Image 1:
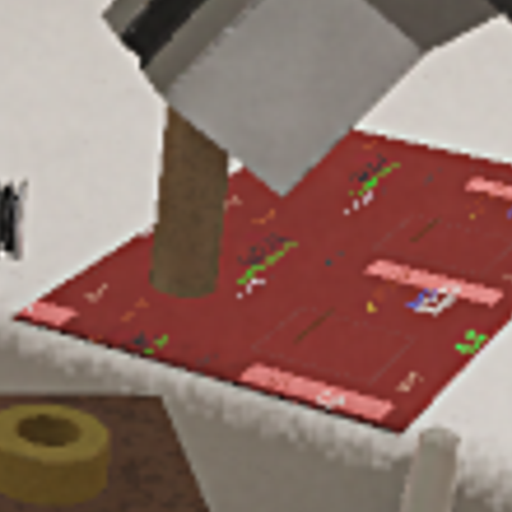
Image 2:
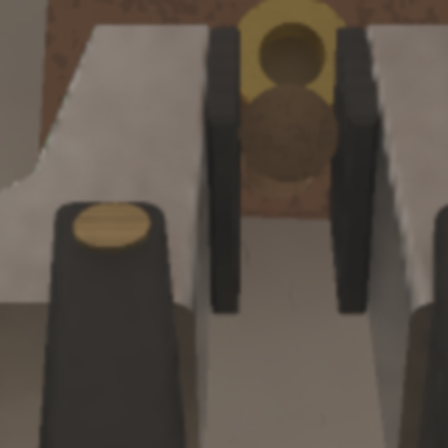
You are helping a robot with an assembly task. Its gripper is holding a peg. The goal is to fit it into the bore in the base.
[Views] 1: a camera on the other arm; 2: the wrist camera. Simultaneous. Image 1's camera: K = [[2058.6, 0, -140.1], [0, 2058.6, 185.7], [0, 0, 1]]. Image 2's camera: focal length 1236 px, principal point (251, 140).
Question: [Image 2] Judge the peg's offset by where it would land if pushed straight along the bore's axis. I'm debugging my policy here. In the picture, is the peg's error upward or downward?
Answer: Downward
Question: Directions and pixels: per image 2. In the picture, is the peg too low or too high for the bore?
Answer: It's too low in the picture.
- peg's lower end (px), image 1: (182, 284)
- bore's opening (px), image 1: (48, 430)
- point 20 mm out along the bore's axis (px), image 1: (60, 282)
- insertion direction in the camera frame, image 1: [-0.04, 0.93, 0.35]
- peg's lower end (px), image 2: (280, 160)
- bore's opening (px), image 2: (292, 55)
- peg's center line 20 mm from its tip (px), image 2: (285, 144)
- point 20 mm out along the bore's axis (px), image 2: (298, 26)
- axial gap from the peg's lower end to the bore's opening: 20.6 mm
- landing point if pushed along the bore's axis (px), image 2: (276, 172)
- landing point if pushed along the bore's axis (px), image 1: (166, 437)
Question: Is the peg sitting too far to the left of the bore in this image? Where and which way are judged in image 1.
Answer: No
